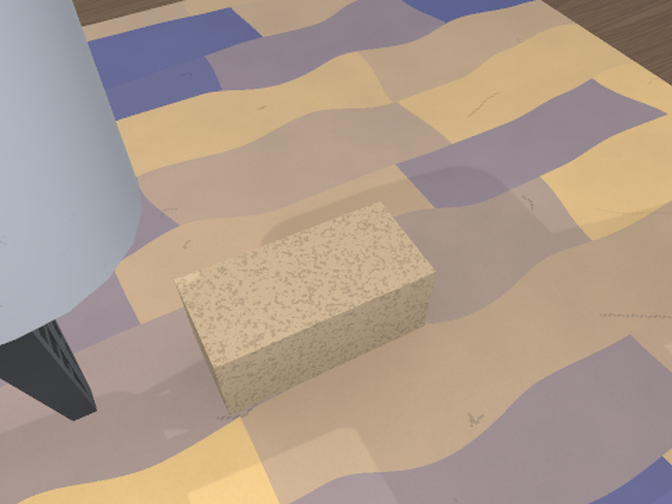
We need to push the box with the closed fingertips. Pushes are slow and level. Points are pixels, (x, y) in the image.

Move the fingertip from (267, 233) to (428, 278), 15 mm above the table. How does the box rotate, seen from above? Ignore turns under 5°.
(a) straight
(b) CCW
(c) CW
c
